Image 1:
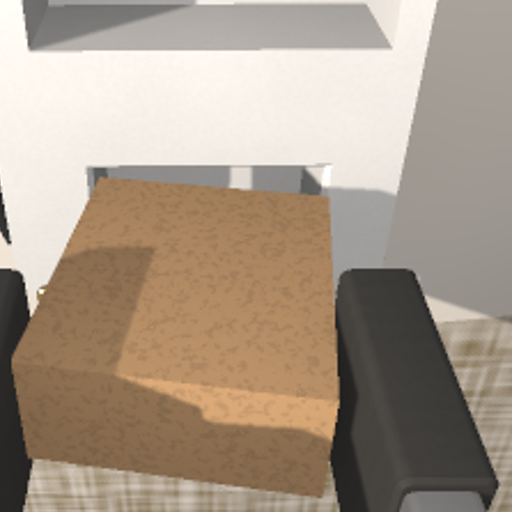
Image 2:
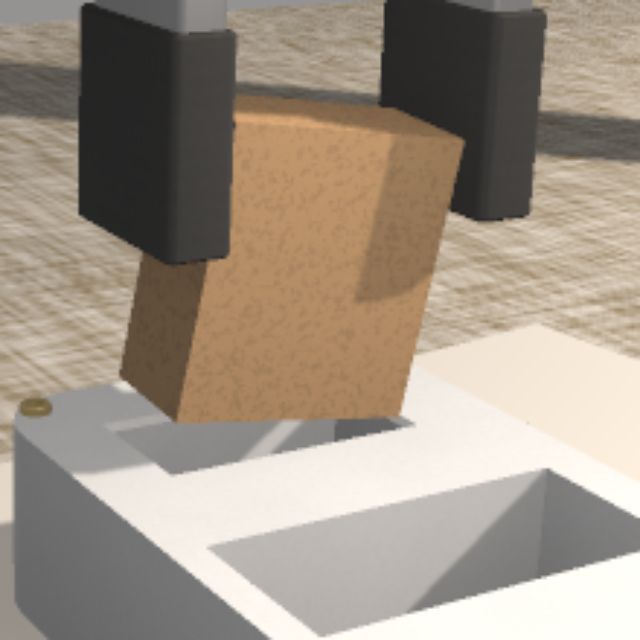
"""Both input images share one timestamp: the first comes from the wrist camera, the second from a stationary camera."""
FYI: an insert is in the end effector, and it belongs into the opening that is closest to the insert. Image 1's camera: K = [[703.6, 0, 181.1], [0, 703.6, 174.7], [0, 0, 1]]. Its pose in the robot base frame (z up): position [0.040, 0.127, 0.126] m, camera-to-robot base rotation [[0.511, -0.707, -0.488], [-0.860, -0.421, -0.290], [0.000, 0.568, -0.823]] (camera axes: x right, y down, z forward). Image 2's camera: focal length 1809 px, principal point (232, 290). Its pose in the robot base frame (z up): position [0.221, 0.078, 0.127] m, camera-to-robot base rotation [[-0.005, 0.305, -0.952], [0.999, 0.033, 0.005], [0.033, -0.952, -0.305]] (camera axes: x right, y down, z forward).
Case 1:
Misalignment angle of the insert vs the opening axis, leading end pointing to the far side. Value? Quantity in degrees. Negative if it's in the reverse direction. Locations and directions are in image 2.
-2
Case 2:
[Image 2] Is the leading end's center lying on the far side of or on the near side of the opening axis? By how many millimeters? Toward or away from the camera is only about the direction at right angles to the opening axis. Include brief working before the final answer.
Image 2: leading end at (260, 396), opening at (261, 424)
Image 1: leading end at (210, 229), opening at (207, 213)
Let g be the gap along the axis, d the offset away from image 2's camera, and s the offset to the right in image 2
s ≈ -0.2 mm
In image 2 it looks 4.0 mm out along the axis: 0.93 g + 0.37 d = 4.0
In image 1 it looks 0.4 mm across the axis (right is positive): -0.58 d - 0.81 s = 0.4
Solving: g = 4.5 mm, d = -0.4 mm
=> Near side, 0.4 mm
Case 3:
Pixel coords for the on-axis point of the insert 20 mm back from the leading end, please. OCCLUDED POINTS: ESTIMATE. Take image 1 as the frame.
(194, 308)
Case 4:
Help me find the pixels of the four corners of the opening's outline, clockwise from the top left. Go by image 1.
(92, 170), (325, 169), (314, 253), (100, 254)
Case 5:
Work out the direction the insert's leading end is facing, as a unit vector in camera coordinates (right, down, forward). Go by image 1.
[0.15, -0.51, 0.85]
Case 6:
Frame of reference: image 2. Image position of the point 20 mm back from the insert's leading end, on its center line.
(288, 265)
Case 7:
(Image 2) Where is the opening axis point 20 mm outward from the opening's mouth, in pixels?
(266, 293)
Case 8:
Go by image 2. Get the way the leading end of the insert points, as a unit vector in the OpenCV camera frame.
[-0.19, 0.94, 0.28]
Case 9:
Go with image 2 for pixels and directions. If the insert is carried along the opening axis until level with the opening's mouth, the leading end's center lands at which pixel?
(259, 425)
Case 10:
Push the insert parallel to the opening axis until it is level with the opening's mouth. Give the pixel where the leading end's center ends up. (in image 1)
(209, 213)
